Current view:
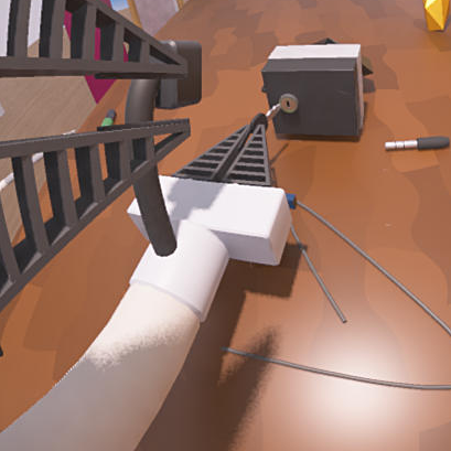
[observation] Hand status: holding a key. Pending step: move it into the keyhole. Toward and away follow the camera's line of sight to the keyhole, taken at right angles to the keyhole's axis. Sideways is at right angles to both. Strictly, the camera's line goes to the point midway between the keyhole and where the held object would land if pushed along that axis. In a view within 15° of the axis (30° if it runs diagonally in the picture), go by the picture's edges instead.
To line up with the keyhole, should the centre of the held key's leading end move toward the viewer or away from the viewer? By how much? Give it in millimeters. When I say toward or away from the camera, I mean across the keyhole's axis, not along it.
Away, 1.5 mm

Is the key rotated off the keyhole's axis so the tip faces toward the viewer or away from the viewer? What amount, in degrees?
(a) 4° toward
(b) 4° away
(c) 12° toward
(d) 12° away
c

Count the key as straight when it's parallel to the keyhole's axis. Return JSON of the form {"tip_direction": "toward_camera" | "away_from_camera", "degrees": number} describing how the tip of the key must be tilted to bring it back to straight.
{"tip_direction": "away_from_camera", "degrees": 12}

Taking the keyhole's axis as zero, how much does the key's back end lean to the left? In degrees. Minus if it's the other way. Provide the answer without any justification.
+14

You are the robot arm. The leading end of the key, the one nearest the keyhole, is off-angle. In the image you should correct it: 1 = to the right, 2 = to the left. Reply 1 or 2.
2

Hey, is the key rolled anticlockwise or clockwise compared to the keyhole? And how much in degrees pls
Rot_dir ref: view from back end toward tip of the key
Can't tell exactly from this view: somewhere between 13° clockwise and 29° anticlockwise. A closer look or another angle would help.

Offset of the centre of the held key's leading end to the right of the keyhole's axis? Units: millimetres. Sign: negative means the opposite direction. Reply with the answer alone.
-6.6

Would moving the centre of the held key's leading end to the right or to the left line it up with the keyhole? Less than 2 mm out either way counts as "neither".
Right

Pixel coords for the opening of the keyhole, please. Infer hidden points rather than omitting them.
(288, 104)

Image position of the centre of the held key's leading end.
(279, 104)

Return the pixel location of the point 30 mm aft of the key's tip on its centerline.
(259, 125)

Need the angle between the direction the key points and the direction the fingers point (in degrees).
19°

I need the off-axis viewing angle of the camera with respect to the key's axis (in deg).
52°

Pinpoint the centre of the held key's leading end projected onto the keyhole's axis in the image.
(285, 109)

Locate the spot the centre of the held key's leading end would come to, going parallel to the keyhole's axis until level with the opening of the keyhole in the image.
(282, 99)

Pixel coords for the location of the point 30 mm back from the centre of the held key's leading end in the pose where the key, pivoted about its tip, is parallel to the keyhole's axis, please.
(269, 125)
